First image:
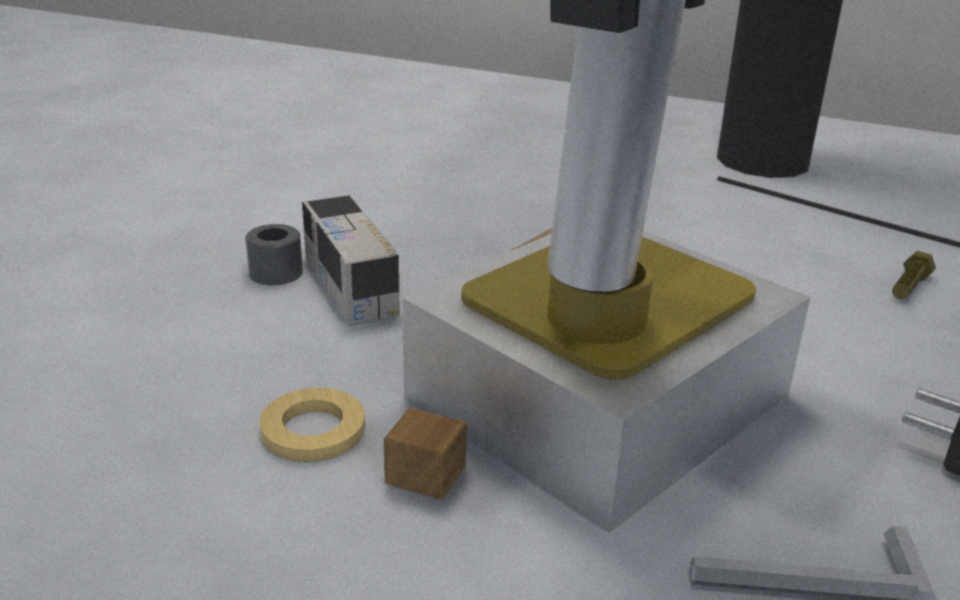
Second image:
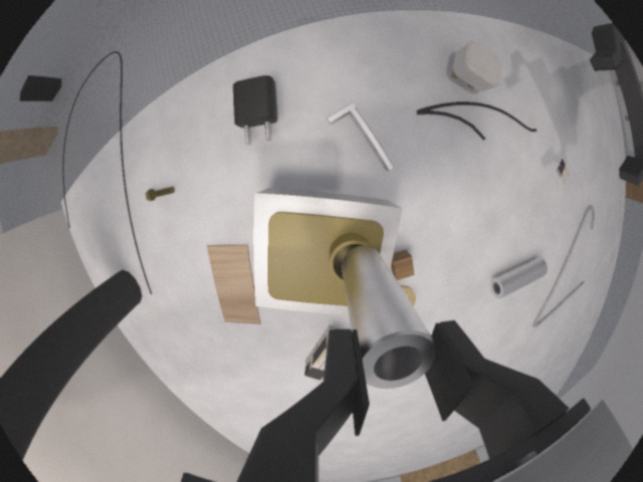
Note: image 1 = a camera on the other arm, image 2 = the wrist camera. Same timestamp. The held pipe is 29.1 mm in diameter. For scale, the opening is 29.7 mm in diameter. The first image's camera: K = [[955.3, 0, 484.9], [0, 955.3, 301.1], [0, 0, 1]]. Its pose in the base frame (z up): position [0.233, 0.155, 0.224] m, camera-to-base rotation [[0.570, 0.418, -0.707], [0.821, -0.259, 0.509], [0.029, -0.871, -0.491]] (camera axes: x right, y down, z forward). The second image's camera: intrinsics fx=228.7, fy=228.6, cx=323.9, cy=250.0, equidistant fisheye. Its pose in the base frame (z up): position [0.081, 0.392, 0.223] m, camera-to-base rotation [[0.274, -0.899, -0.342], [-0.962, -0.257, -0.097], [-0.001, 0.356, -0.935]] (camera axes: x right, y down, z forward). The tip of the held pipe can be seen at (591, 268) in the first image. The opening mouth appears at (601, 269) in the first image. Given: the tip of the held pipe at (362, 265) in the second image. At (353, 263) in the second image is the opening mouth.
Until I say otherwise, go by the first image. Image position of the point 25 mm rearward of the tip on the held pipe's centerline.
(601, 200)

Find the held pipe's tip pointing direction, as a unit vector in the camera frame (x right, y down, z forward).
[-0.08, 0.86, 0.51]

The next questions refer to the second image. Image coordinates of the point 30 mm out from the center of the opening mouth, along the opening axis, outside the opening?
(359, 284)

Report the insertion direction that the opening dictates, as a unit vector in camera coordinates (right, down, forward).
[0.00, -0.36, 0.93]

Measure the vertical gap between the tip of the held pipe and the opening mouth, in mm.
2.3

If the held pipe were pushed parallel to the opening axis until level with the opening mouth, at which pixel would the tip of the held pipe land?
(361, 264)

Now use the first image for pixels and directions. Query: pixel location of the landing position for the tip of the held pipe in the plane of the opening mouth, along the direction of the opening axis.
(590, 274)

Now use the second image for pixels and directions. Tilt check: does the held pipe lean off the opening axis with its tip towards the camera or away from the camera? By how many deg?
3 deg away

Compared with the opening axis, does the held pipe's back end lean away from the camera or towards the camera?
towards

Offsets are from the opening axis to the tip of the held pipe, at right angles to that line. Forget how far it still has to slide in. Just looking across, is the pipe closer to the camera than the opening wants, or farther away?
farther away

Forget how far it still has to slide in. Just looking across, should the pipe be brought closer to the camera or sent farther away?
closer

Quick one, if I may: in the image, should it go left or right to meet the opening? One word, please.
left

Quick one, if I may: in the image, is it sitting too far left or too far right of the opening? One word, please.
right

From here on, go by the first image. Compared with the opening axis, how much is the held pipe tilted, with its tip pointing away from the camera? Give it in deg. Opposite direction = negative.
1
